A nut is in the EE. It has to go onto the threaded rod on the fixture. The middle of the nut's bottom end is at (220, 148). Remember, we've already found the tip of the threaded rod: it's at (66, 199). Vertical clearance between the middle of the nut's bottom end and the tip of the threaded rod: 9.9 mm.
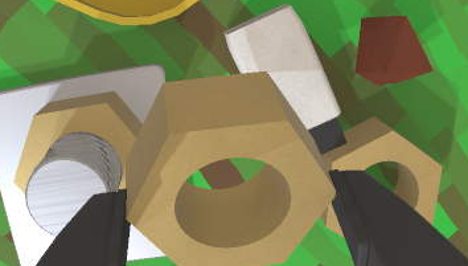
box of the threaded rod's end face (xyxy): [27, 160, 107, 237]
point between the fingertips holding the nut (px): (229, 190)
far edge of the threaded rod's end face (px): (60, 236)
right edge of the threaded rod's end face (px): (107, 209)
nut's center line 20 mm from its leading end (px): (233, 204)
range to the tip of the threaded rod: 15.2 cm
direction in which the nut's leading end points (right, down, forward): [-0.06, -0.70, 0.71]
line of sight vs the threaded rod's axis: 24°
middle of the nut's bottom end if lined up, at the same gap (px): (59, 214)
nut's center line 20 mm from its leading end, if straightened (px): (226, 175)
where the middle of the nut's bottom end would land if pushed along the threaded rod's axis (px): (218, 138)
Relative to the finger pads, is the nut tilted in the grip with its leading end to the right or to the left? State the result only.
left
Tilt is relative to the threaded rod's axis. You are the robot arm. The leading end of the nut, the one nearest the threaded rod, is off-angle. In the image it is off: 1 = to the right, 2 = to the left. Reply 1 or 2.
2
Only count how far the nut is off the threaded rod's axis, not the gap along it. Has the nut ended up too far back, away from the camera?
No
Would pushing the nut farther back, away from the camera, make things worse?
No
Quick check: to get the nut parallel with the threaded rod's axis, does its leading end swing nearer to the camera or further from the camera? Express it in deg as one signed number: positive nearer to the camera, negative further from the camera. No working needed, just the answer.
-17
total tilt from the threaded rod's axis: 20°
